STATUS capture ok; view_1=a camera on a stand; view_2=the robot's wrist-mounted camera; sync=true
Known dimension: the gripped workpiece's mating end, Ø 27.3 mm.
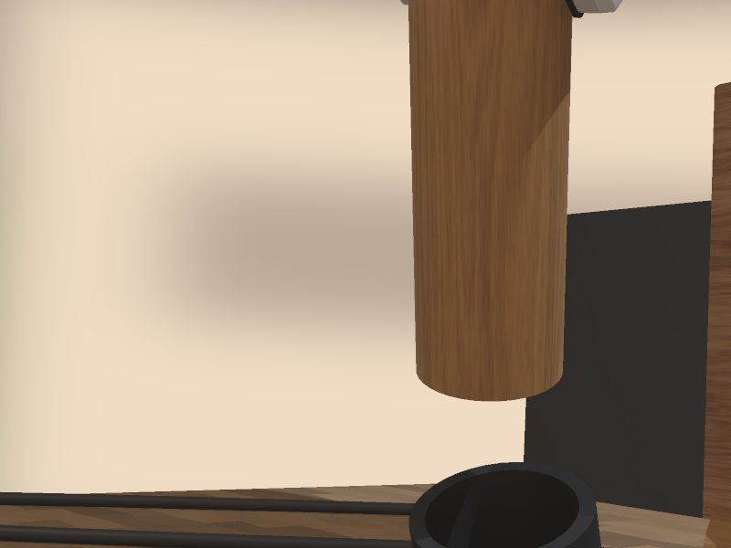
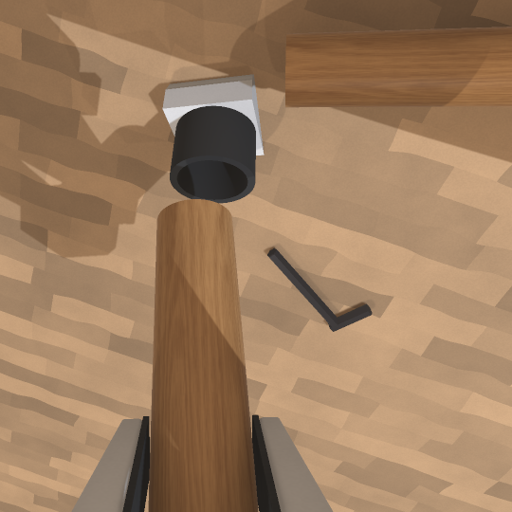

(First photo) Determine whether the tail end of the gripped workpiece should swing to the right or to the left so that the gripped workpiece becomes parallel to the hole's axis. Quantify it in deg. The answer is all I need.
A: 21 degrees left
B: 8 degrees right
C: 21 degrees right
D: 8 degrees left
D
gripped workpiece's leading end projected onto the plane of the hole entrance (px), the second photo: (199, 167)
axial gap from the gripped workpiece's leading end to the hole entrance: 24.2 mm
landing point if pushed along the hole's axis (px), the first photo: (505, 480)
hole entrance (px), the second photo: (212, 181)
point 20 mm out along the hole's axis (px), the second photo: (209, 224)
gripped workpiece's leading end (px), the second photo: (194, 221)
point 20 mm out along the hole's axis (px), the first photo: (486, 416)
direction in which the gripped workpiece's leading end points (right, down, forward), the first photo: [0.03, 0.93, 0.36]
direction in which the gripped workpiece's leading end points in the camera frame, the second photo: [-0.03, -0.77, 0.64]
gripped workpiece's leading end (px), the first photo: (488, 368)
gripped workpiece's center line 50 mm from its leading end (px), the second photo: (198, 362)
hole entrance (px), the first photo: (501, 510)
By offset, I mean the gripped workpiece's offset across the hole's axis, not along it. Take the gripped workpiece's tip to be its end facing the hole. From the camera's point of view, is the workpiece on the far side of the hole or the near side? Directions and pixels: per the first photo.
The far side
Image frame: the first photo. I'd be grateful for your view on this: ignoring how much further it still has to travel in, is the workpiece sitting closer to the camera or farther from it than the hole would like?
farther
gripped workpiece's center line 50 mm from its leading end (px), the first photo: (489, 104)
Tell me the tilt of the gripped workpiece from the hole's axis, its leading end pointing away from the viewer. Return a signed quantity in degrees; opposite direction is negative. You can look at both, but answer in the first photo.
0
